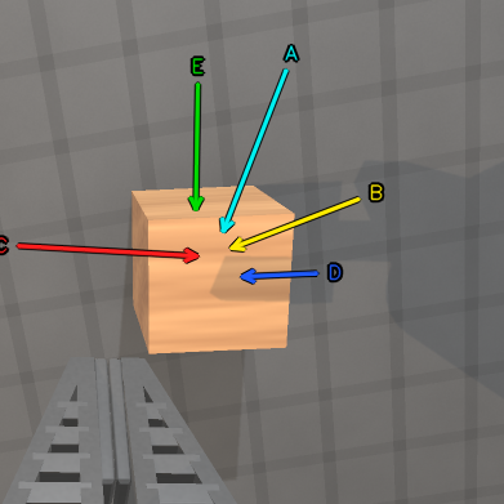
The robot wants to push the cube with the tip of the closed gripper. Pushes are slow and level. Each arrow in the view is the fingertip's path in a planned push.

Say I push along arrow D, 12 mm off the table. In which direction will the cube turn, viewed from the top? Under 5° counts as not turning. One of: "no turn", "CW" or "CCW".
CW
